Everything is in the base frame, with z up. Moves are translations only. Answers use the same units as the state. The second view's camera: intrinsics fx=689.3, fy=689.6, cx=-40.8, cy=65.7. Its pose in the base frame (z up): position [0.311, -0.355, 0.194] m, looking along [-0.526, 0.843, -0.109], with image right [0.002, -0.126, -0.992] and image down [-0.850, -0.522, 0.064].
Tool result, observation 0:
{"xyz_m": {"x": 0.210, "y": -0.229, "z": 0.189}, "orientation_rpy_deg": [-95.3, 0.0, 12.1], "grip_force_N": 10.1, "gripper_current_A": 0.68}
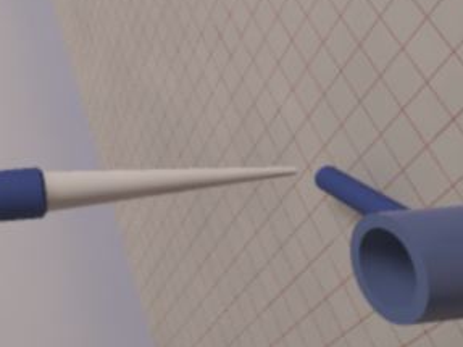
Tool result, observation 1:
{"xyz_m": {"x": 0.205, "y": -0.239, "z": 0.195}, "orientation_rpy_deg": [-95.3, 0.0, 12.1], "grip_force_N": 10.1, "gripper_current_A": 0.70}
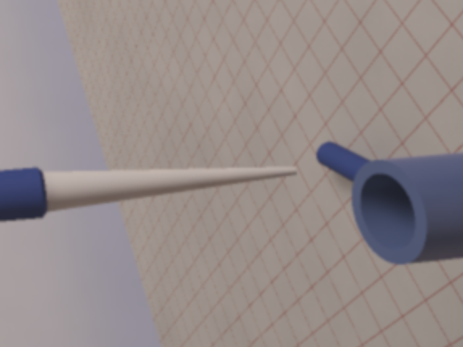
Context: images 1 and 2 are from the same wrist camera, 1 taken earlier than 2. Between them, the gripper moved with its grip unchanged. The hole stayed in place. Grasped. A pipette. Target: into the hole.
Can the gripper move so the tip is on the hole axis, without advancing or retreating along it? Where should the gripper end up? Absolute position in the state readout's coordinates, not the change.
{"x": 0.206, "y": -0.254, "z": 0.195}

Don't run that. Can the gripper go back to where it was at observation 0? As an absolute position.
{"x": 0.210, "y": -0.229, "z": 0.189}
